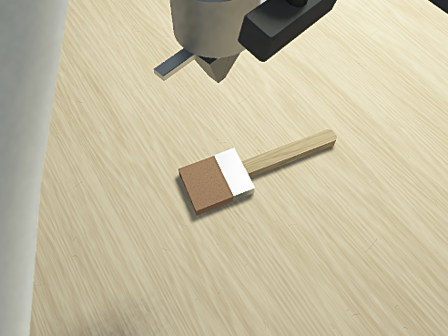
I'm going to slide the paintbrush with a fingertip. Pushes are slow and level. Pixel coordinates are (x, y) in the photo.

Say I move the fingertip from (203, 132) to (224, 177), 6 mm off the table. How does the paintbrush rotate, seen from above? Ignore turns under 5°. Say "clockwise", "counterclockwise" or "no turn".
counterclockwise
